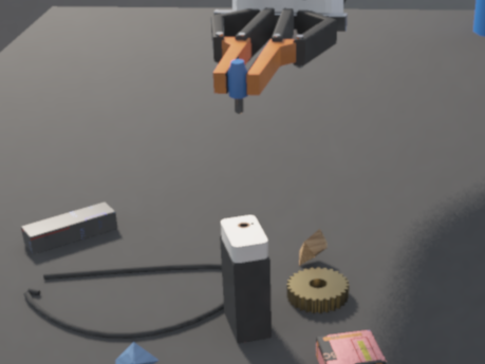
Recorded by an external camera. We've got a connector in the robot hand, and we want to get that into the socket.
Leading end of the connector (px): (239, 112)
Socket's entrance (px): (243, 225)
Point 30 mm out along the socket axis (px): (242, 184)
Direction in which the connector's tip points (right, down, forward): [0.05, 0.79, 0.61]
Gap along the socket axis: 78.2 mm
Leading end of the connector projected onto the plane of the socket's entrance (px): (243, 225)
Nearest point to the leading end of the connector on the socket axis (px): (239, 112)
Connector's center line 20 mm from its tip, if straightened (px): (238, 80)
